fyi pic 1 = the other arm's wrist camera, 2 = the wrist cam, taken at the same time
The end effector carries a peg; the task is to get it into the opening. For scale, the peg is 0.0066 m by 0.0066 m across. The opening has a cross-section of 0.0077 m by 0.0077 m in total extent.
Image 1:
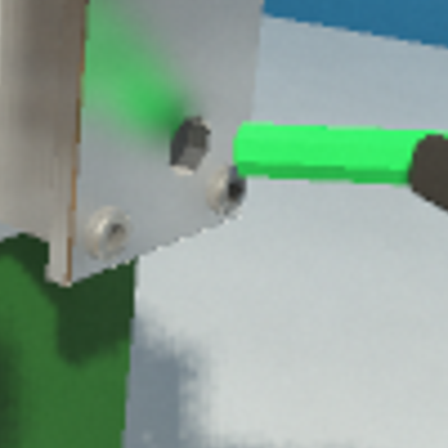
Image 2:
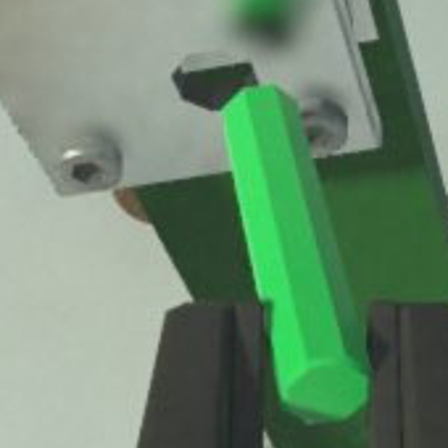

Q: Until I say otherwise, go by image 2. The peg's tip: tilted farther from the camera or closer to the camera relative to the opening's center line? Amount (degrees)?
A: Farther, 14°
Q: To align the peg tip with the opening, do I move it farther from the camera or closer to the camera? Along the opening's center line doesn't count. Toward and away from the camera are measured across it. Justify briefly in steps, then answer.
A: Image 2: tip at [260, 115], opening at [215, 81]
Image 1: tip at [243, 149], opening at [189, 146]
Let g be the gap along the axis, d the offset away from image 2's camera, and s the offset to the right in image 2
s ≈ 4.1 mm
In image 2 it looks 2.7 mm out along the axis: 0.73 g + 0.69 d - 0.01 s = 2.7
In image 1 it looks -1.8 mm across the axis (down is positive): 0.99 d - 0.11 s = -1.8
Solving: g = 5.0 mm, d = -1.4 mm
So: Farther
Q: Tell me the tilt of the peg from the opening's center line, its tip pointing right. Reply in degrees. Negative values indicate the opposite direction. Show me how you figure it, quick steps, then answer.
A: Tip at [260, 115]
30 mm back along its center line: [315, 343]
If it were straight, that would be at [252, 403]
The difference has a component of 58.1 px right
At about 13.07 px/mm, that's 58.1 / 13.07 = 4.4 mm
Its tail end leans asin(4.4 / 30) = 8° that way, so its tip points left
So: -8
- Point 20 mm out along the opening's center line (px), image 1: [320, 191]
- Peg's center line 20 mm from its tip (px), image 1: [393, 156]
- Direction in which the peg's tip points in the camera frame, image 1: [-0.93, -0.04, 0.35]
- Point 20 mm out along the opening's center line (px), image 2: [206, 256]
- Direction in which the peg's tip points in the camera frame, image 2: [-0.17, -0.69, 0.70]
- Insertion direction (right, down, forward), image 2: [0.00, -0.85, 0.53]
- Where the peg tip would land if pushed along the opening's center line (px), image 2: [261, 73]
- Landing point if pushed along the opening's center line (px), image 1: [211, 138]
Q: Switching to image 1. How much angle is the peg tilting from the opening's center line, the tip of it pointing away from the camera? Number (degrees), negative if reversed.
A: -7
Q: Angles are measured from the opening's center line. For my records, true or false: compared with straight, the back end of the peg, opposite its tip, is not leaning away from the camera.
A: False
